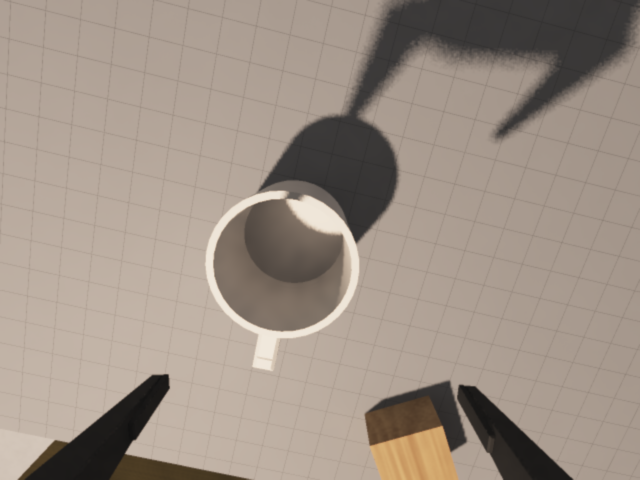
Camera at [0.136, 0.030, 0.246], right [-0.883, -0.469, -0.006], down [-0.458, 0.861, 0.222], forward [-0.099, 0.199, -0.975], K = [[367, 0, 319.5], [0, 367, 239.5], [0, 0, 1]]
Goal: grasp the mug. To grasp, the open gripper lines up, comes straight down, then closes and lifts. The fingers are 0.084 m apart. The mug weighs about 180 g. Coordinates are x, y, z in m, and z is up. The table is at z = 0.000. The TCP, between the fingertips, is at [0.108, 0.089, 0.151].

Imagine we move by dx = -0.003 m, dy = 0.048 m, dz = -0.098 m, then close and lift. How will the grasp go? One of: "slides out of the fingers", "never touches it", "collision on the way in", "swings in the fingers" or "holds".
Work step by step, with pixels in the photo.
Open fingertips: [211, 347] and [356, 352]
Their height above the table: 0.053 m
Way in: clear.
The fingers overlap it by 0.012 m from their tips.
Width at the pads: 0.012 m
Once gripped, the pads press on it head-on.
Weight: about 180 g
Center of mass: [288, 255], 0.051 m horizontally from the middle of where it's gripped
The pads can hold that.
Answer: holds

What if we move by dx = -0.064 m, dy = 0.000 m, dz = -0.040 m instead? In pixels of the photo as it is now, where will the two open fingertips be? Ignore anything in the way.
[350, 387] and [552, 395]

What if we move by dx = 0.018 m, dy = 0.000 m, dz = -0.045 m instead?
[173, 295] and [379, 303]

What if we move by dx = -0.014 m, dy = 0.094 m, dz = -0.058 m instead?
[170, 470] and [337, 476]

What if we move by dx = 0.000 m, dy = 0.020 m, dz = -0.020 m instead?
[170, 393] and [406, 401]
